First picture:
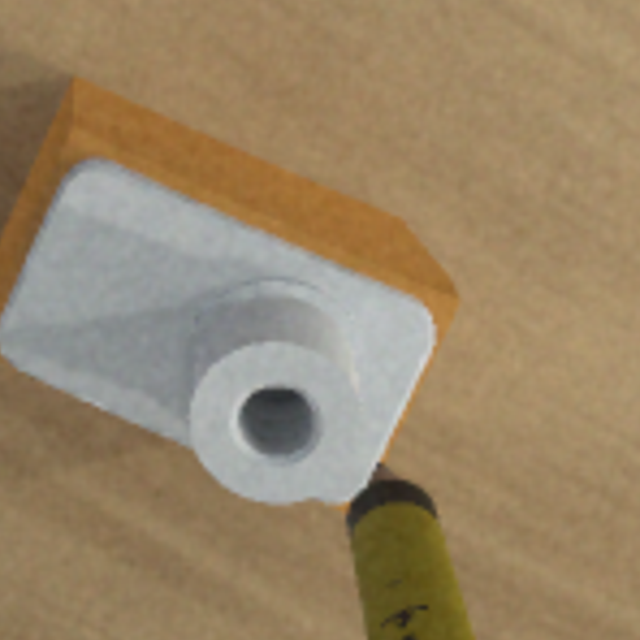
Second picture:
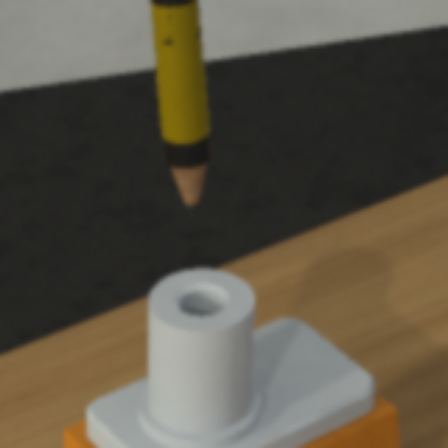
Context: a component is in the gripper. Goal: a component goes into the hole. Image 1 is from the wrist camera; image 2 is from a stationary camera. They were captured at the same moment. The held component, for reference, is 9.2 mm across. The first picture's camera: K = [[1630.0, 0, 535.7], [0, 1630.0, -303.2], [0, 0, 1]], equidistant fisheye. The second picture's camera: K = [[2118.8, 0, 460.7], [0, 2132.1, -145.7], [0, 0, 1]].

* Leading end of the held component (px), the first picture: (379, 466)
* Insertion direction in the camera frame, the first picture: [-0.15, 0.13, 0.98]
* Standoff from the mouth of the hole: 28.1 mm
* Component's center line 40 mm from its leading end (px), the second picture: (177, 34)
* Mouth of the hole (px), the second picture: (202, 299)
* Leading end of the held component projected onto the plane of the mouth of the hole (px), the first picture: (365, 393)
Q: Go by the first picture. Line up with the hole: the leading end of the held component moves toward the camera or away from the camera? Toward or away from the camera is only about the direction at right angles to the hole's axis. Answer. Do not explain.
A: Away
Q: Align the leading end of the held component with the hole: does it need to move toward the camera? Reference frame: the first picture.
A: No
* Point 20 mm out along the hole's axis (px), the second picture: (203, 217)
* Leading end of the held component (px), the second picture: (193, 215)
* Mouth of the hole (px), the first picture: (276, 424)
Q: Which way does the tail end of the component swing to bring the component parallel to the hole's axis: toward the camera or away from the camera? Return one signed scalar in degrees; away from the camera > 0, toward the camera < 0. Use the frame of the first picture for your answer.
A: -5
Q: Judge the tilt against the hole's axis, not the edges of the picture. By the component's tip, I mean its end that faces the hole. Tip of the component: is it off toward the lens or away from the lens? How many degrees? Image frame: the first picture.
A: Toward the lens, 5°
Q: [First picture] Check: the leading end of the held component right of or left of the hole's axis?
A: Right
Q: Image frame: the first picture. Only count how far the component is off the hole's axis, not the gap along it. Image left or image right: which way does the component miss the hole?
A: Image right
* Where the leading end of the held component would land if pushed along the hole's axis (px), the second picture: (191, 333)
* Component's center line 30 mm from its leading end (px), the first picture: (410, 596)
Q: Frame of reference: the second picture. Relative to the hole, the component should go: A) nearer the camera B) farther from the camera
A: B
